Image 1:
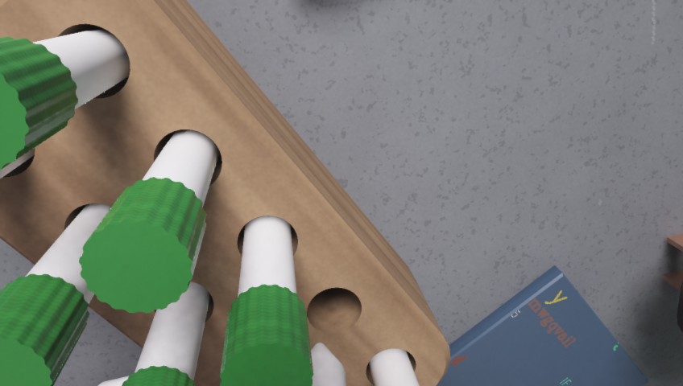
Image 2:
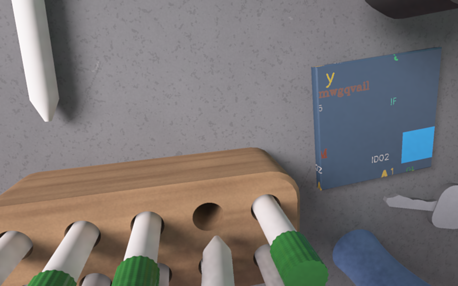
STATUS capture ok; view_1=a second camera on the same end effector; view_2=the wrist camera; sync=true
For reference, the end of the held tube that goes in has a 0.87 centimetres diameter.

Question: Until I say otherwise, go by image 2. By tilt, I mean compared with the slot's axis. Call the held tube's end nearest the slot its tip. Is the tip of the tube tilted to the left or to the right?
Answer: The tip is tilted to the right.

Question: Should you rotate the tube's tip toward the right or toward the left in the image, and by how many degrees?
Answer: Toward the left, 6°

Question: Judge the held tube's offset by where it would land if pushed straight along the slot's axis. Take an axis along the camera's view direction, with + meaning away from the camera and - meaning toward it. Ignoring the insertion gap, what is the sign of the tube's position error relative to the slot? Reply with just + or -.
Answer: +

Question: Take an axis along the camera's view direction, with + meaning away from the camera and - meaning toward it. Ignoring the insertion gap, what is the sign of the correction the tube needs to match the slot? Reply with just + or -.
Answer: -

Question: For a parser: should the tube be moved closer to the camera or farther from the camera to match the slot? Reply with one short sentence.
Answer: It should be moved closer to the camera.

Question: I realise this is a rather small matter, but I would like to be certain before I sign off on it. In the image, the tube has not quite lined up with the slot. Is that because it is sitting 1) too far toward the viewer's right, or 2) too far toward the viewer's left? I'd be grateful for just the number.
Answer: 1

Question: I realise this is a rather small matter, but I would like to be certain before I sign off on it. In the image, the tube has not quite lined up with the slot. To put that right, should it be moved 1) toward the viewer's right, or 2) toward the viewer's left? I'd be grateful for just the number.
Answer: 2

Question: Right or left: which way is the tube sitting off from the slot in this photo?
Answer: right
